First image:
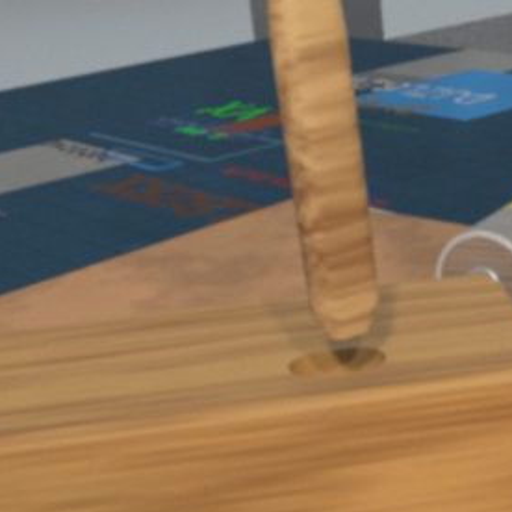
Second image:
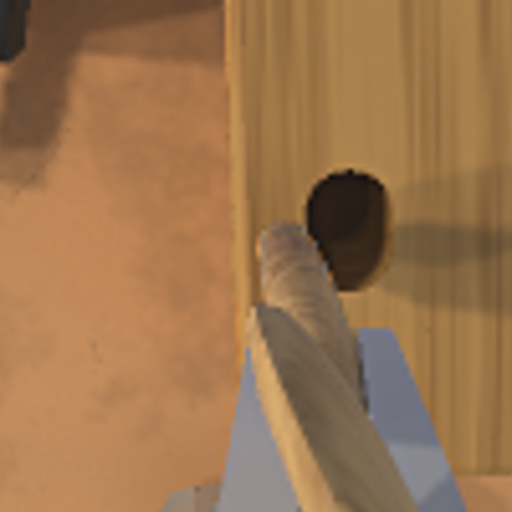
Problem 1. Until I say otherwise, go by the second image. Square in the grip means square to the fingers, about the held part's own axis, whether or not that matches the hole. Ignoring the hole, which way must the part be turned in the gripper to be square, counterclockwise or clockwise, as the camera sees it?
It must be turned clockwise in the gripper.

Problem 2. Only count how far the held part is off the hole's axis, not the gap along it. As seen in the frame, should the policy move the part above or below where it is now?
Above

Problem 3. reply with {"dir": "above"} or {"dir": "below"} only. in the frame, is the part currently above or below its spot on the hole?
{"dir": "below"}

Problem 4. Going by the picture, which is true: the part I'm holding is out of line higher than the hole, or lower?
lower

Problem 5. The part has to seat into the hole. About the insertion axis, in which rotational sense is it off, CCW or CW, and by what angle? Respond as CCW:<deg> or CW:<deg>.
CCW:26.6

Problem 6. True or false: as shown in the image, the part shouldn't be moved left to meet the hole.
True

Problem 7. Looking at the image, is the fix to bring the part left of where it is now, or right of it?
The fix is to bring it right.

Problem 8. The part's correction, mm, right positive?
6.7 mm
